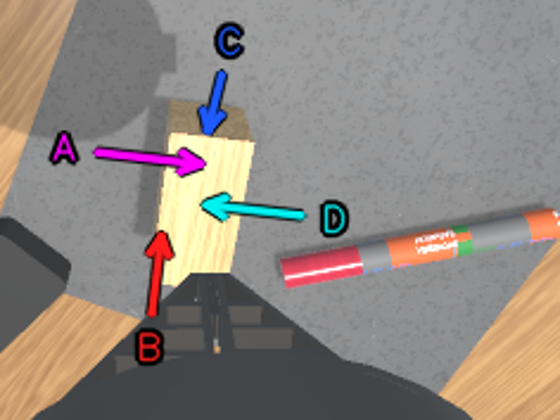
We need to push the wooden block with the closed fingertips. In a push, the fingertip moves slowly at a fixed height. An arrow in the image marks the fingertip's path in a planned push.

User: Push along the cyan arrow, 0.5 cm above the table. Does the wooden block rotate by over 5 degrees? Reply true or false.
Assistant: true
